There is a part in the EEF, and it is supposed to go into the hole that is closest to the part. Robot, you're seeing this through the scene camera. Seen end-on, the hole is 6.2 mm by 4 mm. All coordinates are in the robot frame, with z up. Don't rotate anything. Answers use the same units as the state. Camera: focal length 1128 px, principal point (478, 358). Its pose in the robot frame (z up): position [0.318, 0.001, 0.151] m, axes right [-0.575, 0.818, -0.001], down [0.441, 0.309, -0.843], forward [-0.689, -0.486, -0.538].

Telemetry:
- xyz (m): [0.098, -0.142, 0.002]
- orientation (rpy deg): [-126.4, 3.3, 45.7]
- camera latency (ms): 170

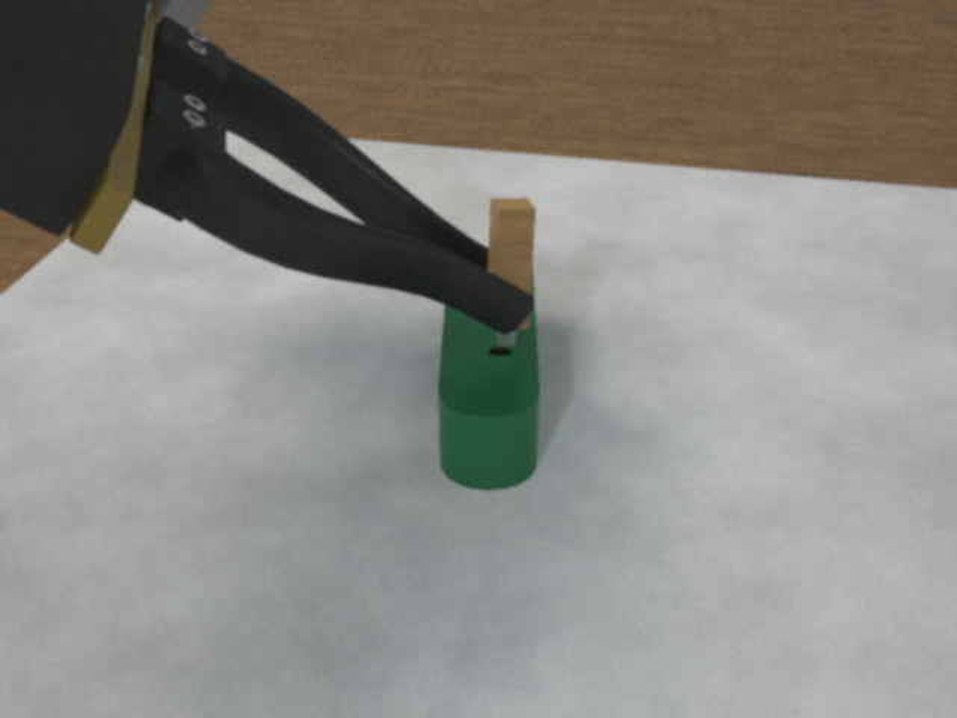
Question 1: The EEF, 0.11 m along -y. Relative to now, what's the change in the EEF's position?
[0.000, -0.110, 0.000]
